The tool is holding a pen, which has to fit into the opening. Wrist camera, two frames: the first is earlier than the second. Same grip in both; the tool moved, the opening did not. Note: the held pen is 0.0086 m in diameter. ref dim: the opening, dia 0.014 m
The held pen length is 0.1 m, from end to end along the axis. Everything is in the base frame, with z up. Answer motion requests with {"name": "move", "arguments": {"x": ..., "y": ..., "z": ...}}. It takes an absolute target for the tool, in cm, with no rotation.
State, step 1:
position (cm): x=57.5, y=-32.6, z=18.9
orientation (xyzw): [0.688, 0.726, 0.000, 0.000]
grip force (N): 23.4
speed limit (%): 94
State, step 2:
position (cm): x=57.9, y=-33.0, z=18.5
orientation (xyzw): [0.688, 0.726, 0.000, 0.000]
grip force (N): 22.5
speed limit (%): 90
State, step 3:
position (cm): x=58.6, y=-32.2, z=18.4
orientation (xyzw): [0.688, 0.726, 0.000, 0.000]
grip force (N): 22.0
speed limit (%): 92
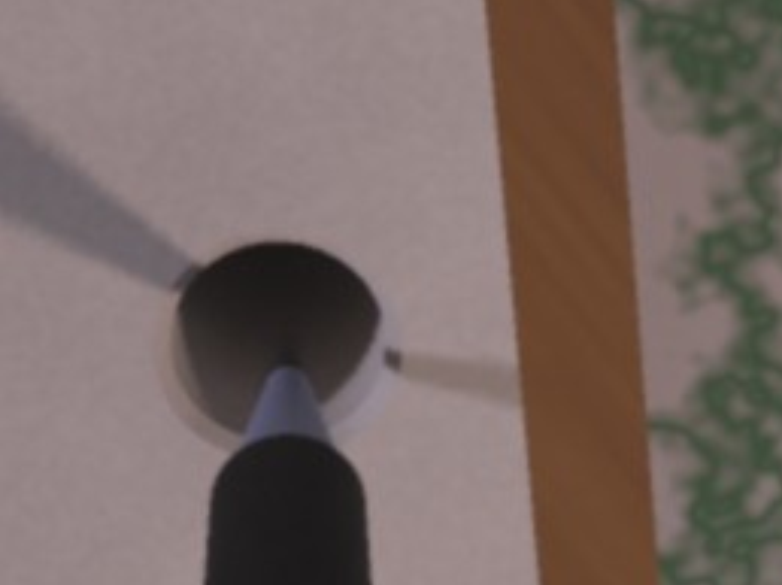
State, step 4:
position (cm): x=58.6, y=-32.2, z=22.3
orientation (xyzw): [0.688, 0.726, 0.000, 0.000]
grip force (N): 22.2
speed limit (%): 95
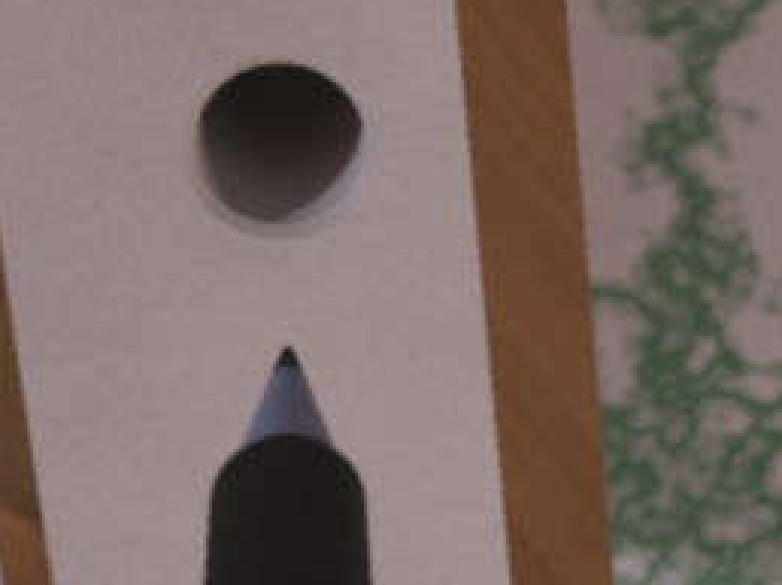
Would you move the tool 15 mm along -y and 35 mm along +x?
{"name": "move", "arguments": {"x": 62.1, "y": -33.7, "z": 22.3}}
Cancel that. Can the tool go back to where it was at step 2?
{"name": "move", "arguments": {"x": 57.9, "y": -33.0, "z": 18.5}}
